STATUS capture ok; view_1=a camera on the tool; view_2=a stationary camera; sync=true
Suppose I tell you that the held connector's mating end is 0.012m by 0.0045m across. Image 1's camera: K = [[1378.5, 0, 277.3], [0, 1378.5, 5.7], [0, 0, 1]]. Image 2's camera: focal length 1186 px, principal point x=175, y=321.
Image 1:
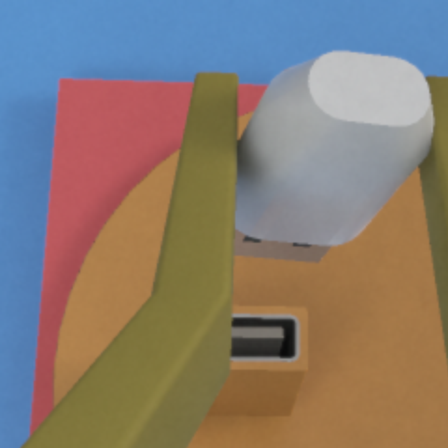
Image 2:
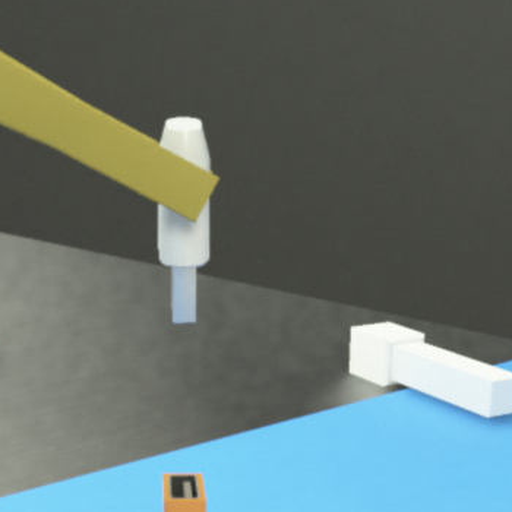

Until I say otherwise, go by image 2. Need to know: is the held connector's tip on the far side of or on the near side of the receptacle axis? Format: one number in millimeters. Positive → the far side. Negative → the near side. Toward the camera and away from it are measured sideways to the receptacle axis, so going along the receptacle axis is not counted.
0
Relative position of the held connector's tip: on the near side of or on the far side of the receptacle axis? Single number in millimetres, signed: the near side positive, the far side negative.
0
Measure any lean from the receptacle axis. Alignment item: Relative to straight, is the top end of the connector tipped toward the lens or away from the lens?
The top end is tipped 9° toward the lens.
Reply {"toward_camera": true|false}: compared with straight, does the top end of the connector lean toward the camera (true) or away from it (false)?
{"toward_camera": true}
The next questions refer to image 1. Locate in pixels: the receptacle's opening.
x=247, y=337
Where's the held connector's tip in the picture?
x=265, y=238
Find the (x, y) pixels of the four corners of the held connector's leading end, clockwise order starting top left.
x=211, y=213, x=319, y=224, x=319, y=263, x=210, y=253
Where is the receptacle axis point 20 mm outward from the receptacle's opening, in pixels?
x=257, y=288
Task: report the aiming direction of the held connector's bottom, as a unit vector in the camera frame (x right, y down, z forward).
[-0.24, 0.48, 0.85]
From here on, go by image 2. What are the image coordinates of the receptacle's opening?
x=183, y=486
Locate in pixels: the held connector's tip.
x=183, y=311
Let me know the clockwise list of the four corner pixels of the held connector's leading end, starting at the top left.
x=171, y=301, x=193, y=300, x=195, y=323, x=173, y=323
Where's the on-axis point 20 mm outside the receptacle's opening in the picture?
x=184, y=394
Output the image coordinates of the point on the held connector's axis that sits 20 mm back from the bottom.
x=183, y=216
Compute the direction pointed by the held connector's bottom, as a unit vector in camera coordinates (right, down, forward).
[0.00, 0.92, 0.38]
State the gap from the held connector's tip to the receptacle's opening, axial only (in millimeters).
37
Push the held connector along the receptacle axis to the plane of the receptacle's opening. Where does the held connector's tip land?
x=182, y=486
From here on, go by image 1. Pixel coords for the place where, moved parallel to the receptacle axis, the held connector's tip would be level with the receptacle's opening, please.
x=245, y=338
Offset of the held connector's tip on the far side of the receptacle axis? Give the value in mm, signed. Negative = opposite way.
0
